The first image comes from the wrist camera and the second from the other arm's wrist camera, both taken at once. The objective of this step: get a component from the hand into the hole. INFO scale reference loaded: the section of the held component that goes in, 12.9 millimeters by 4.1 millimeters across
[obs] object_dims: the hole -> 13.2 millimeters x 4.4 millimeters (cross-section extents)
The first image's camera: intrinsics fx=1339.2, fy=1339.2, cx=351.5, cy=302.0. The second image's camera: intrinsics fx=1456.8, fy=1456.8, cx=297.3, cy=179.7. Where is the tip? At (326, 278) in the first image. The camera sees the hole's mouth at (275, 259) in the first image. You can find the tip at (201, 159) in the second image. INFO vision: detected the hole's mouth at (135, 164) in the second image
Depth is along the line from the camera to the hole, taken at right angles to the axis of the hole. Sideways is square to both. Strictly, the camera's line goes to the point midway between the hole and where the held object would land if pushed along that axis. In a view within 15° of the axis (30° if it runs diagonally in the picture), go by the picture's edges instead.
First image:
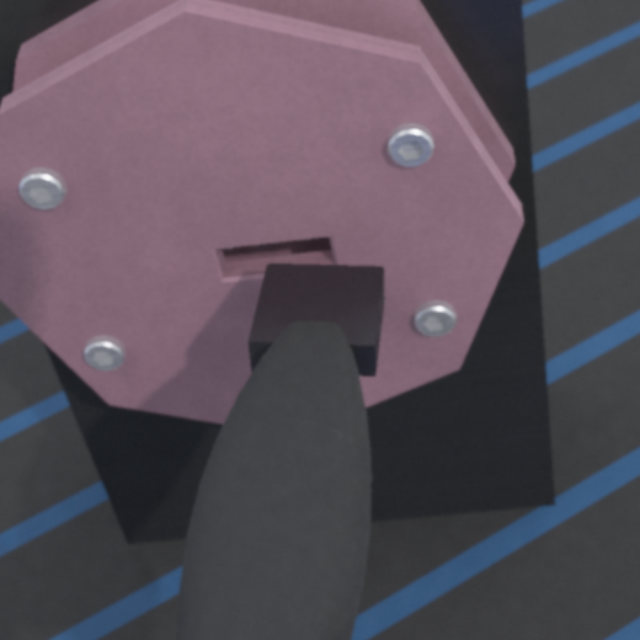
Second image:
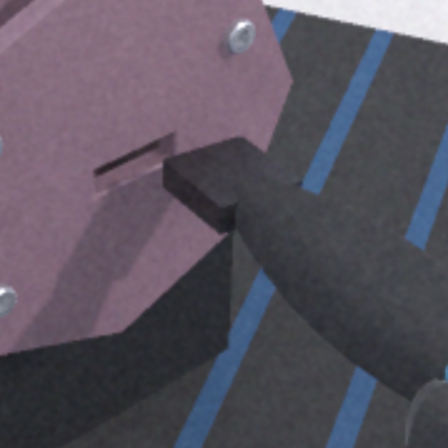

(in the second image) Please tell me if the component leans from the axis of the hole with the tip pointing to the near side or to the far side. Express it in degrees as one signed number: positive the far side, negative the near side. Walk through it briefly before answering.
Tip at (201, 159)
30 mm back along its center line: (342, 270)
If it were straight, that would be at (355, 279)
The difference has a component of 14.8 px to the near side
At about 4.04 px/mm, that's 14.8 / 4.04 = 3.7 mm
Its back end leans asin(3.7 / 30) = 7° that way, so its tip points to the far side
=> 7
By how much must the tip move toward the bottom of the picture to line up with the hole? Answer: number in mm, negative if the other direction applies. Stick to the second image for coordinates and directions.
6.0
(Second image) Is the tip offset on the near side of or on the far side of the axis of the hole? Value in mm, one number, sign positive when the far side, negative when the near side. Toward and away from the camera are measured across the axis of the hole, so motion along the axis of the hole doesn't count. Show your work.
The second image: tip at (201, 159), hole at (135, 164)
The first image: tip at (326, 278), hole at (275, 259)
Let g be the gap along the axis, d the offset away from the second image's camera, and s the offset downward in the second image
s ≈ -6.0 mm
In the second image it looks 6.3 mm out along the axis: 0.78 g + 0.63 d + 0.01 s = 6.3
In the first image it looks 5.7 mm across the axis (right is positive): 0.78 d - 0.63 s = 5.7
Solving: g = 6.2 mm, d = 2.5 mm
=> 2.5
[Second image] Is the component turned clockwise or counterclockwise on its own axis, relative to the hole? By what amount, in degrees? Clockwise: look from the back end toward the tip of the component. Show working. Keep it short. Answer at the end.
Across its tip, its midline runs from (162, 171) to (237, 148)
Matched to the hole, that would run from (162, 175) to (238, 144)
So it's rolled about 6° clockwise
=> Clockwise, 6°
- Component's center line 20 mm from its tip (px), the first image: (304, 400)
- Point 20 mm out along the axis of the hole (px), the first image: (267, 385)
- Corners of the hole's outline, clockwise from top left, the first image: (215, 251), (329, 238), (335, 267), (223, 280)
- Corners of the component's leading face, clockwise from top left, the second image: (163, 158), (238, 135), (237, 160), (162, 184)
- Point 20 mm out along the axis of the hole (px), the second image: (231, 241)
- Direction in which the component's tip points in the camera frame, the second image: [-0.61, -0.45, 0.65]
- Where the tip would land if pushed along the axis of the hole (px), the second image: (172, 137)
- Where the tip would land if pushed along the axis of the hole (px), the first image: (327, 242)
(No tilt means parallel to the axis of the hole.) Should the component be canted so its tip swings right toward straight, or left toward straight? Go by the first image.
Left
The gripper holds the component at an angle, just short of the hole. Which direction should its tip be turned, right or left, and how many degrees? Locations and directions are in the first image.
Left, 6 degrees
